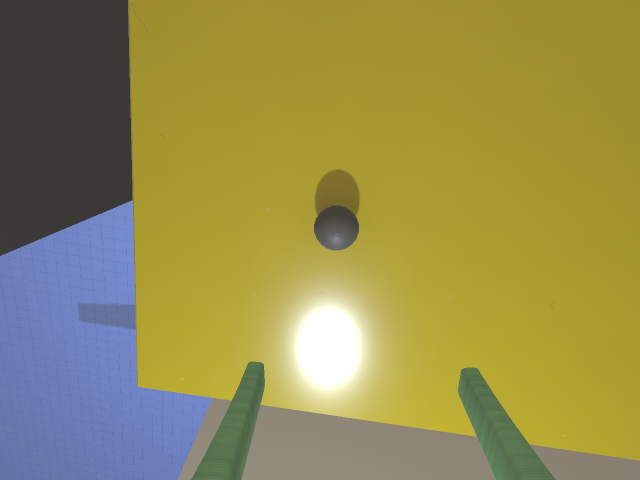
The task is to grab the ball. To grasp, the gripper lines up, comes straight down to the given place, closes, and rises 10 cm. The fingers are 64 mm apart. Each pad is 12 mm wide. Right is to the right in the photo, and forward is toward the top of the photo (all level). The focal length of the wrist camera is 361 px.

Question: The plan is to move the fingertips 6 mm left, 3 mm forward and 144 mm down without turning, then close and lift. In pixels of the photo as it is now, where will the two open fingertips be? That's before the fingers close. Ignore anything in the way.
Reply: (292, 232) and (383, 234)

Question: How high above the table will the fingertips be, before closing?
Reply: 39 mm

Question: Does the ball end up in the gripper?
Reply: No.

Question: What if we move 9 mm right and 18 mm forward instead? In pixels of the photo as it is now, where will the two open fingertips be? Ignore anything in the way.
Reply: (290, 327) and (496, 332)

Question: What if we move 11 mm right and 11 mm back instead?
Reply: (297, 401) and (487, 407)
